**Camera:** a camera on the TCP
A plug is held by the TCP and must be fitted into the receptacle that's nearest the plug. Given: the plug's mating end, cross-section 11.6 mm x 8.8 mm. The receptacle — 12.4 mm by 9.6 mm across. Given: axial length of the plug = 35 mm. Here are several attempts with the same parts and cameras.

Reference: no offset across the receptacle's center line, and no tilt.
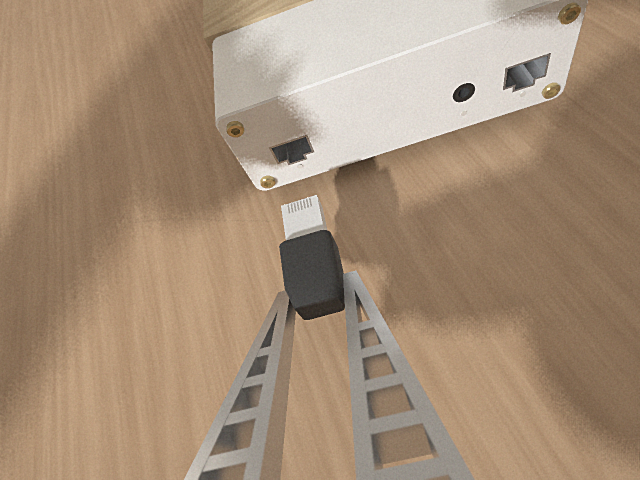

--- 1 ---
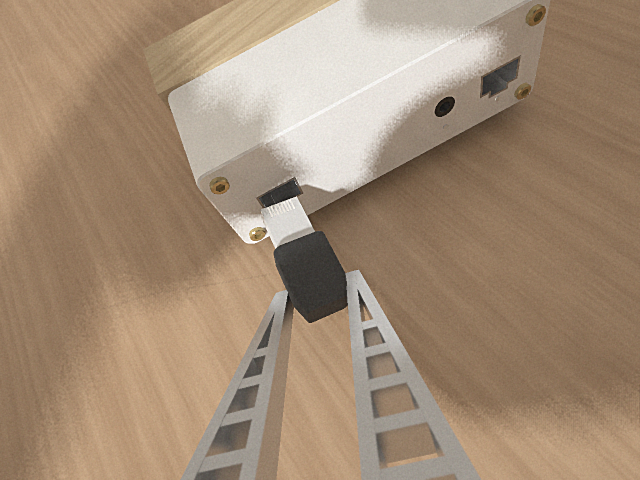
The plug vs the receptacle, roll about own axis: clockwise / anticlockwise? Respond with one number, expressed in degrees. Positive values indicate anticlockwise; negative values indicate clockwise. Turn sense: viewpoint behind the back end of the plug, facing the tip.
-14
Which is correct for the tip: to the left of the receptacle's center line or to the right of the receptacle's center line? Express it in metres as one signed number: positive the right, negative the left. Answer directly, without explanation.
-0.0021
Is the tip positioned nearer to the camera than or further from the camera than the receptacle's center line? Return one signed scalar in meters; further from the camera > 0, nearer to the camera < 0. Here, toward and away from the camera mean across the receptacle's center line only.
-0.0024
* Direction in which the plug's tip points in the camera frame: [-0.42, -0.80, 0.43]

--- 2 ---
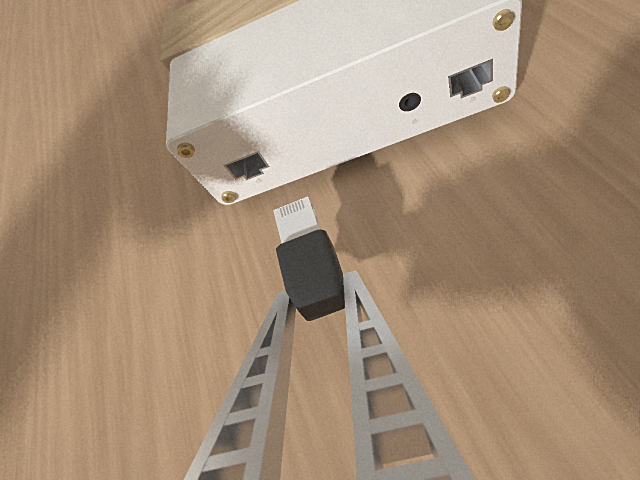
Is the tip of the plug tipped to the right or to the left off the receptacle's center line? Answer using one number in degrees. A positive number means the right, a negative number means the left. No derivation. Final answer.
-5
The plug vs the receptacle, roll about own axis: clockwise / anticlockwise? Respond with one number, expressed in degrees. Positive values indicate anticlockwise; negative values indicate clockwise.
-4
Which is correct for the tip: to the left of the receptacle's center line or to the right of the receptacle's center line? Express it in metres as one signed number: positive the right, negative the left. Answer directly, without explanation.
+0.0137
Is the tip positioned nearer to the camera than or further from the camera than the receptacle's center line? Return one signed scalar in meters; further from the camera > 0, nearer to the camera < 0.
-0.0052
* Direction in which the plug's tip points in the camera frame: [-0.25, -0.79, 0.56]

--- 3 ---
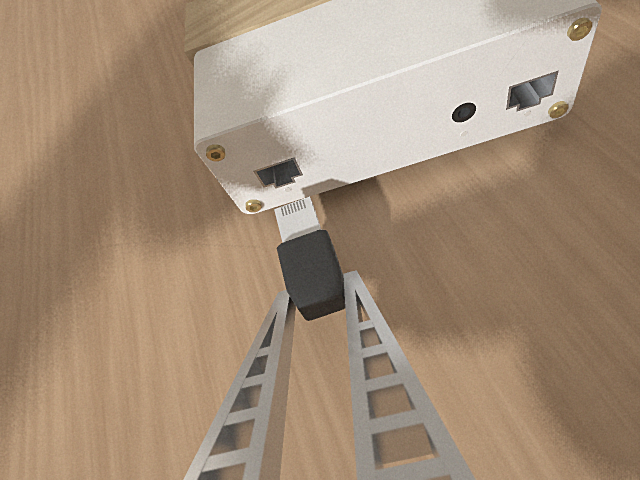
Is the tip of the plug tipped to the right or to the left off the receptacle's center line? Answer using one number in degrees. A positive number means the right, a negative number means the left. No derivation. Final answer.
-5
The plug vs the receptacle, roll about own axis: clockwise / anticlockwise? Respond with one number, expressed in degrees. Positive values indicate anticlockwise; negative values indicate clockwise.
-3
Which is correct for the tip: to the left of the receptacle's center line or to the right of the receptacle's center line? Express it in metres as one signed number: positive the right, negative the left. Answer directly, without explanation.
+0.0033
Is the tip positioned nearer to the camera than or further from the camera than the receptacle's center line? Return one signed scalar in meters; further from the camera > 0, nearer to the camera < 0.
+0.0042
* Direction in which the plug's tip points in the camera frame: [-0.25, -0.79, 0.56]

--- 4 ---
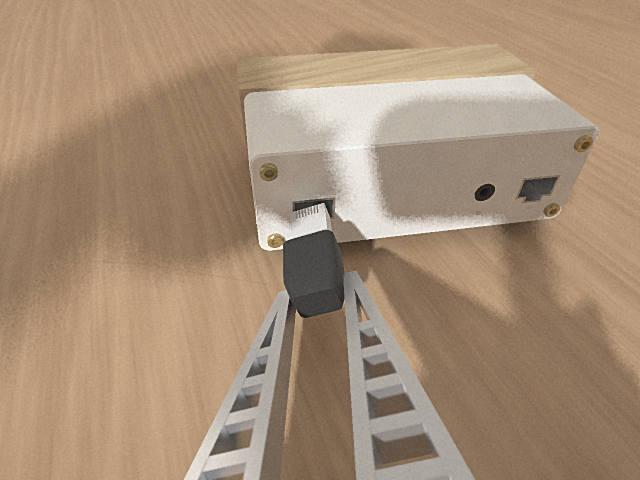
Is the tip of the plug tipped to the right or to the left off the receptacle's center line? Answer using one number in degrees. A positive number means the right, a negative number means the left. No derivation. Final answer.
+6
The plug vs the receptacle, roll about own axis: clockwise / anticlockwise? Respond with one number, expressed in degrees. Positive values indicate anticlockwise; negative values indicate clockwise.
+18
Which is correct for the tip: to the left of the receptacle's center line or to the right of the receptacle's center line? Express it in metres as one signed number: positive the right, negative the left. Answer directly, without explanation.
-0.0016
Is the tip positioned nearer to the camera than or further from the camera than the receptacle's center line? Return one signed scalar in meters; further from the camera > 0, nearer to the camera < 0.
+0.0002
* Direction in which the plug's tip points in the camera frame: [-0.07, -0.71, 0.70]

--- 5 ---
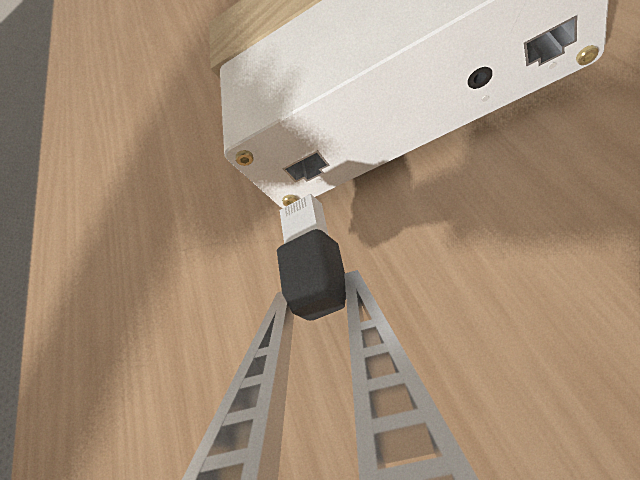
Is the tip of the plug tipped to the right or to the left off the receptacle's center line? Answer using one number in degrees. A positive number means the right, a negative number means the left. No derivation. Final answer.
0
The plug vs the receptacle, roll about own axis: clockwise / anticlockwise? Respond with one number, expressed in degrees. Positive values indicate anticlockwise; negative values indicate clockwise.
+3
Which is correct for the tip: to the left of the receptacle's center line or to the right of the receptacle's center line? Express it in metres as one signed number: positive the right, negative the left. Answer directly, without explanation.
-0.0041
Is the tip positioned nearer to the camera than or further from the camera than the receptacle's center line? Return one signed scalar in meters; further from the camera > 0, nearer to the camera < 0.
-0.0015
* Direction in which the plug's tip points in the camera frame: [-0.16, -0.82, 0.55]

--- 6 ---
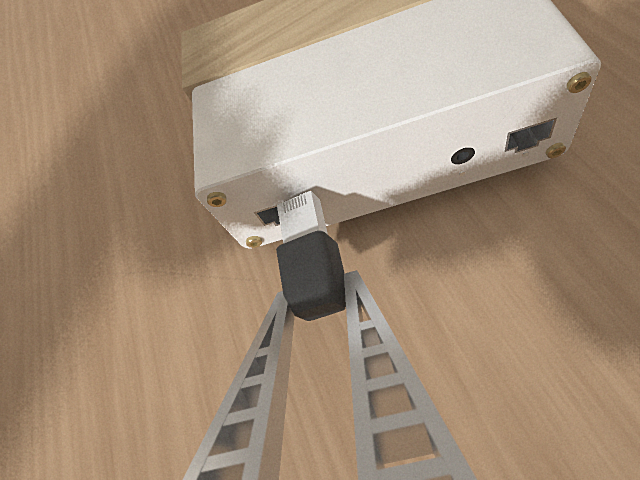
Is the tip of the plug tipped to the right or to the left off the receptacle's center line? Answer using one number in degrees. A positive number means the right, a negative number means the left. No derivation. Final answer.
-1
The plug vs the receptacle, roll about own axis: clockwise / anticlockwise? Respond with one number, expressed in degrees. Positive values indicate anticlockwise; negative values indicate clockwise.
+10
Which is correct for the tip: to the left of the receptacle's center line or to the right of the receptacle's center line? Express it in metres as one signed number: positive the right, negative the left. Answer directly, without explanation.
+0.0066
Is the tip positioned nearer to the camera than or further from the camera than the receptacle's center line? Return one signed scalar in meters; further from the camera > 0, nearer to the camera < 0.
-0.0073
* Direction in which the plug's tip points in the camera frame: [-0.19, -0.88, 0.45]

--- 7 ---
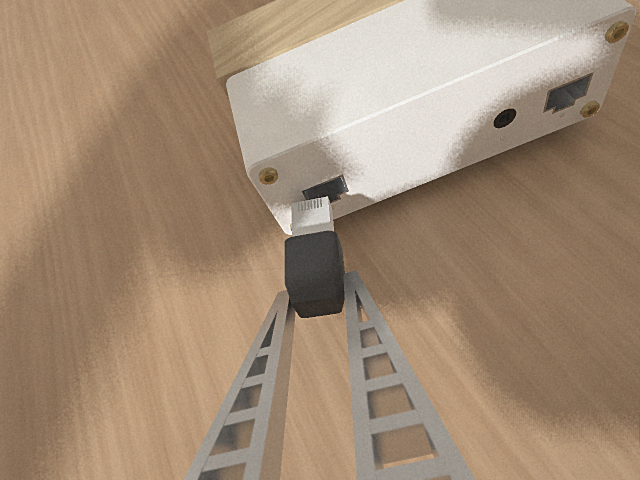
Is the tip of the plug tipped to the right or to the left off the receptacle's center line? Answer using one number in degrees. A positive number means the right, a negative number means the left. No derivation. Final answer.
+12
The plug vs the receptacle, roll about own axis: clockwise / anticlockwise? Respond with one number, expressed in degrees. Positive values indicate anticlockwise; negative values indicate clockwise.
-3
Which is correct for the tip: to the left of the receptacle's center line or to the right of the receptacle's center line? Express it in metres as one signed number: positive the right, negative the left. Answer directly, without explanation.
-0.0056
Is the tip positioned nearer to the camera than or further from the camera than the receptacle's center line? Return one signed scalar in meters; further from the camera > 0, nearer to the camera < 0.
0.0000
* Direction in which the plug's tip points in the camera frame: [-0.05, -0.82, 0.57]
